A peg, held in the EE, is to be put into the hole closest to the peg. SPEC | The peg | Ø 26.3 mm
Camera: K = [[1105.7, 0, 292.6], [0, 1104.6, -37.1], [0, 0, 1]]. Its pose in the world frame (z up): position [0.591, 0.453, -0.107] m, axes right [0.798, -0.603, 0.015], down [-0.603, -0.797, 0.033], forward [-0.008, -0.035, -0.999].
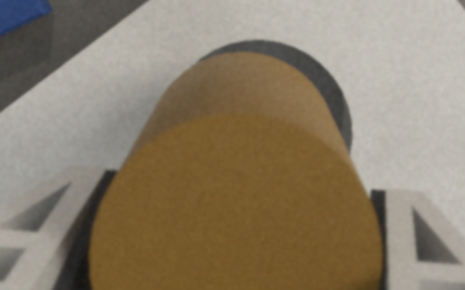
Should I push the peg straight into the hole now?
Not yet. Shift the peg 2.0 mm right. Then slide it straight in.
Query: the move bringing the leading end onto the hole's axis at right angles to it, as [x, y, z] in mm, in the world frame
[1.6, -1.3, 0.0]
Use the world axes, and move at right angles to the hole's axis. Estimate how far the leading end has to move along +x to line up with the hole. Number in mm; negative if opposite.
+1.6
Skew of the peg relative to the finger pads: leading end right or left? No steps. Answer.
left
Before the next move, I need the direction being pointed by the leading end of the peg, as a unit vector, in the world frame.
[-0.03, 0.00, -1.00]
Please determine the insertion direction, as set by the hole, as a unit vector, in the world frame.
[0.00, 0.00, -1.00]
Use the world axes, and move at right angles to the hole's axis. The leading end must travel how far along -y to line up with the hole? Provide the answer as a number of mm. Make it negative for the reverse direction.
+1.3
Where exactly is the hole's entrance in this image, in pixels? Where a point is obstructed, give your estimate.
(257, 134)
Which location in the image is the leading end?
(241, 146)
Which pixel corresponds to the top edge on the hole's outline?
(257, 39)
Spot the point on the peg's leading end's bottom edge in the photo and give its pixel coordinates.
(241, 240)
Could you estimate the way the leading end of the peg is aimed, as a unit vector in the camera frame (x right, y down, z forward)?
[-0.04, -0.02, 1.00]
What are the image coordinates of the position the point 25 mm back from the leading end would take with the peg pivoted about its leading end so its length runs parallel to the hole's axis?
(234, 189)
